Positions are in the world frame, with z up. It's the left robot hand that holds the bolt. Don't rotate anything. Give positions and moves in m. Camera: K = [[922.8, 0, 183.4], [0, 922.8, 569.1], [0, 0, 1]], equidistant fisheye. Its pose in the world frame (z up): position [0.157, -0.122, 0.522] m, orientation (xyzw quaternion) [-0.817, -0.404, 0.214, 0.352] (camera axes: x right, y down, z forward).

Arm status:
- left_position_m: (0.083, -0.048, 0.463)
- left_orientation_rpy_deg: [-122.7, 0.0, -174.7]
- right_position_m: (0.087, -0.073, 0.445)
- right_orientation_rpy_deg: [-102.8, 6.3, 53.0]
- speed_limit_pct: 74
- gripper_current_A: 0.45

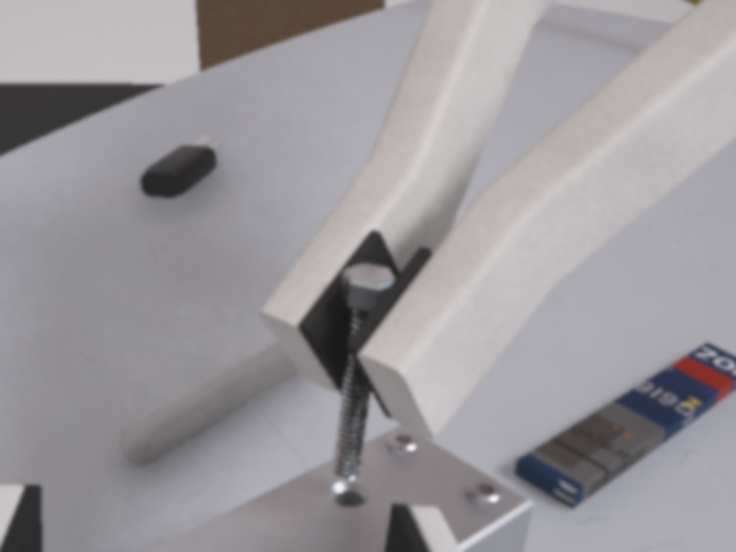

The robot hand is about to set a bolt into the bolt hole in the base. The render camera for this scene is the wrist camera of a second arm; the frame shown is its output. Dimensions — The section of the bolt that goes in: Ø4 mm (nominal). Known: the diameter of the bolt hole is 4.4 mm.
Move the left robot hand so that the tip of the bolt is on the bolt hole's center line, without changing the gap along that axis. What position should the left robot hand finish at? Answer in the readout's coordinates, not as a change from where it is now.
(0.084, -0.048, 0.463)
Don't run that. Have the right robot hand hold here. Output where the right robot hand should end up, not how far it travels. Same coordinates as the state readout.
(0.087, -0.073, 0.445)
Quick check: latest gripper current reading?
0.45 A
